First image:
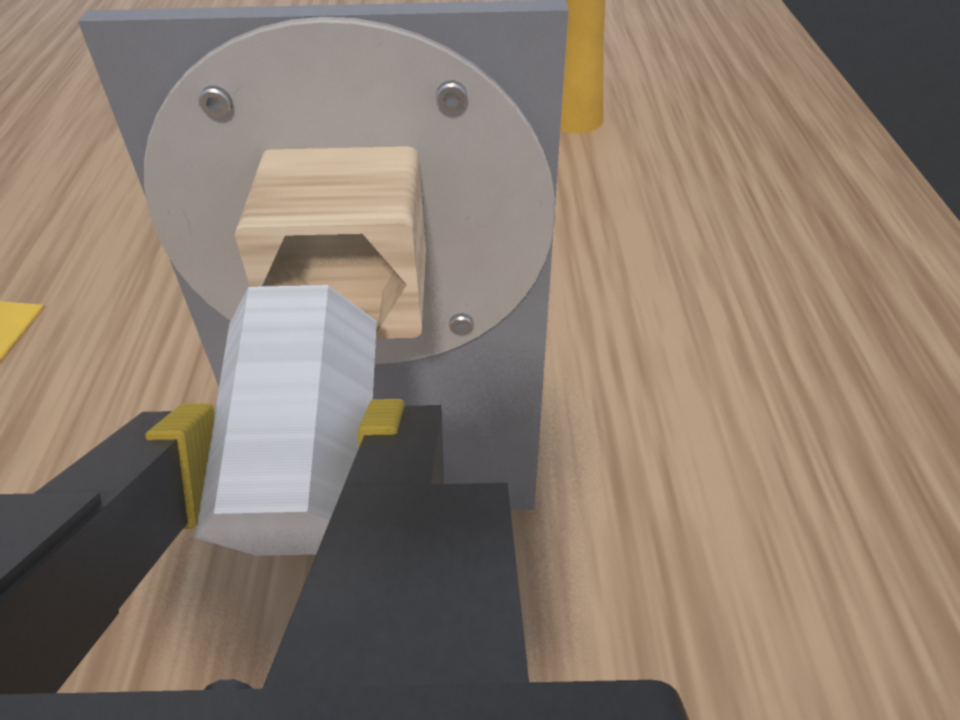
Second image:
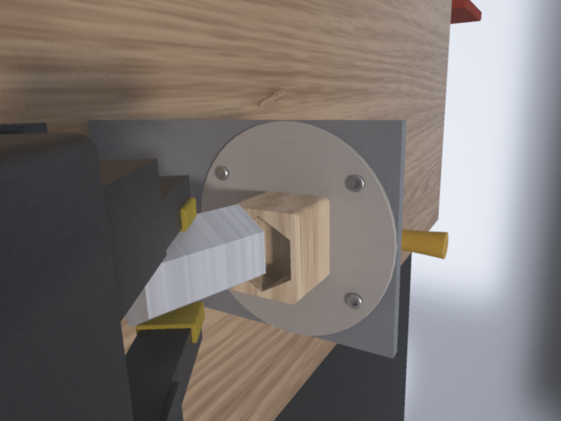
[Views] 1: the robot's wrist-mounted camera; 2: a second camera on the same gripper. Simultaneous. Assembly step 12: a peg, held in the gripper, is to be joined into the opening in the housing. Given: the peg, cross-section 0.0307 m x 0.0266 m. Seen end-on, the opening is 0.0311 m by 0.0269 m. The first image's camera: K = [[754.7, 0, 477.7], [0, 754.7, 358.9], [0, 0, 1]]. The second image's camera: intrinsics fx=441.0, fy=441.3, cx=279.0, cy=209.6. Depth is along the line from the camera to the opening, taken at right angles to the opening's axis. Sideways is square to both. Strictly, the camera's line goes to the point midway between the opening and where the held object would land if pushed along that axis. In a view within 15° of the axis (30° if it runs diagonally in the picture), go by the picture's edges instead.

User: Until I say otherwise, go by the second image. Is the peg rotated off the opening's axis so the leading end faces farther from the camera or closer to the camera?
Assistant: Closer
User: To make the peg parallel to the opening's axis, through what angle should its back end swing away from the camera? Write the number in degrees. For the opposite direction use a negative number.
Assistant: -13
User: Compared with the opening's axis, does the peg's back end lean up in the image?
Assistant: Yes
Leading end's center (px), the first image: (303, 322)
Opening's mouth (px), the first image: (333, 286)
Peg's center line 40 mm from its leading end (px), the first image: (282, 508)
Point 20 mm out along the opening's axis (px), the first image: (321, 352)
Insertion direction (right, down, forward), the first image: [-0.02, -0.71, 0.70]
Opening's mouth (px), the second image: (259, 254)
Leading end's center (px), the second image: (240, 244)
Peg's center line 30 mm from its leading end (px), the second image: (168, 267)
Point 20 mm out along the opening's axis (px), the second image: (228, 273)
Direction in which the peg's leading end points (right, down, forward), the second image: [0.72, -0.20, 0.67]
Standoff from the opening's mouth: 0.8 cm
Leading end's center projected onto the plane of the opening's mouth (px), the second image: (252, 238)
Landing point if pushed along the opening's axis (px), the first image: (308, 298)
